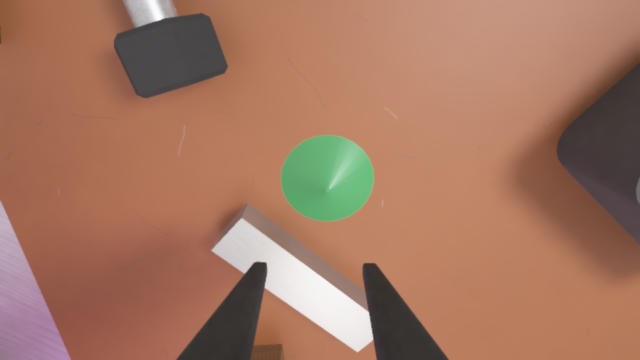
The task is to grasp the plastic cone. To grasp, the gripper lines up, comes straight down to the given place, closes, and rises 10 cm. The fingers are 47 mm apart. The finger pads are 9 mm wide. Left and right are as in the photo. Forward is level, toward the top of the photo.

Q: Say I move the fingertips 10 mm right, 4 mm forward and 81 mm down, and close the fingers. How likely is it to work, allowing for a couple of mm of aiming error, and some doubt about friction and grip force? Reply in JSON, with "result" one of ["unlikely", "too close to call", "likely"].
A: {"result": "unlikely"}
